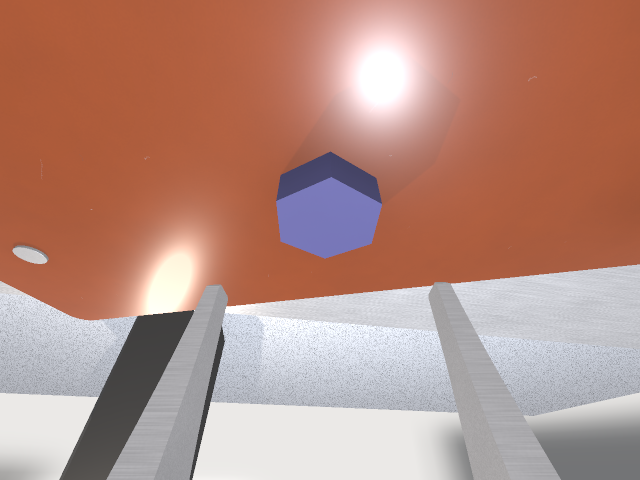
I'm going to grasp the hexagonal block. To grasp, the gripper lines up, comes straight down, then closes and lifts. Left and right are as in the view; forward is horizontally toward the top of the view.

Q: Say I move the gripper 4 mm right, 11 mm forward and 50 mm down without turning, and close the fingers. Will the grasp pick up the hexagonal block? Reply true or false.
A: true

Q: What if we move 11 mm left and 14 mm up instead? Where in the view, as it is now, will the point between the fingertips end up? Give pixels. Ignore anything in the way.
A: (299, 319)

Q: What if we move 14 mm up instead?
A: (327, 320)
